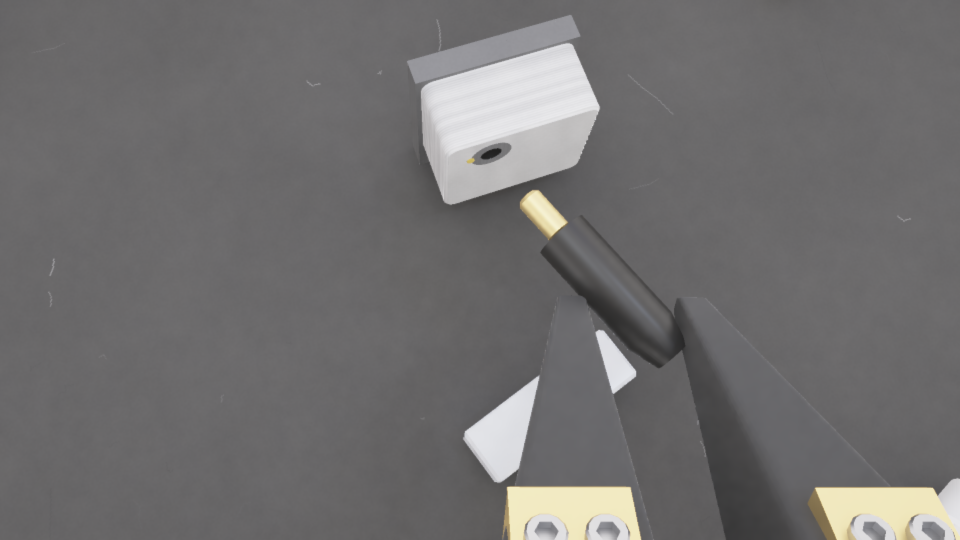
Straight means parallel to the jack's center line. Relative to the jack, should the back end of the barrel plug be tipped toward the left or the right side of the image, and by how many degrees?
Toward the left side, 20 degrees
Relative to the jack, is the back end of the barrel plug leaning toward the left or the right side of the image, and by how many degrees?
Toward the right side, 20 degrees
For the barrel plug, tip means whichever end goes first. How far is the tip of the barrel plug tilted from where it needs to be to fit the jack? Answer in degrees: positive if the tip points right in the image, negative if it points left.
-20°
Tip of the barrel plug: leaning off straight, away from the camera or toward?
Toward
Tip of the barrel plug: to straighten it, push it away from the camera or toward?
Away
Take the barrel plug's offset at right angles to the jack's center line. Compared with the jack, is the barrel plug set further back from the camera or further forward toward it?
Further forward
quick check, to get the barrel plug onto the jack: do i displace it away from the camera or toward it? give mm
away from the camera, 28.3 mm
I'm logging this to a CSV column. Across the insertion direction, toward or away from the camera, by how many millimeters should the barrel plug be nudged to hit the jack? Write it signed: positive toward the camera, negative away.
-28.3
